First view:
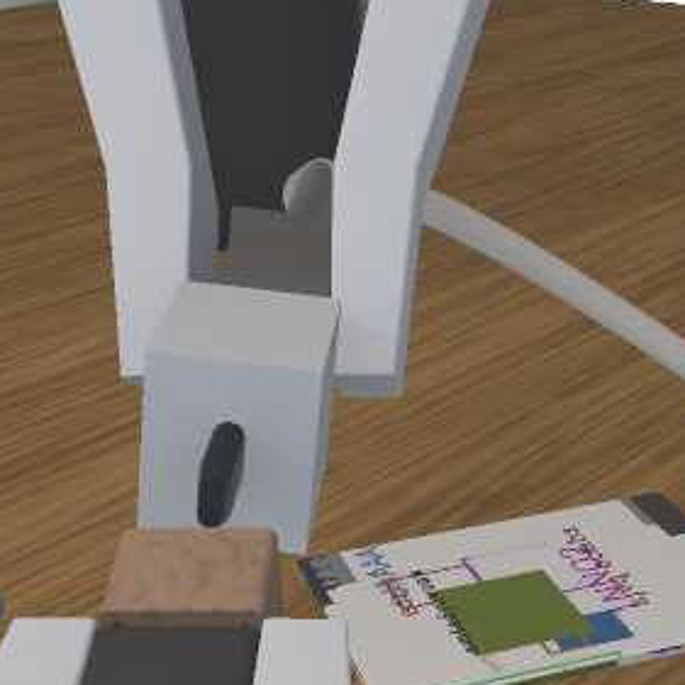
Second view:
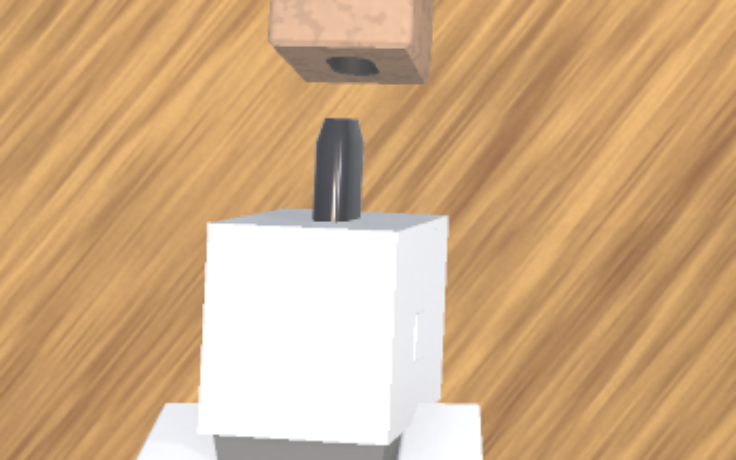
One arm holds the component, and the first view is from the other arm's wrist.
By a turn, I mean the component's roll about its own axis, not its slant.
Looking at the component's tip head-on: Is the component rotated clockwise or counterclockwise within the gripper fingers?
Clockwise
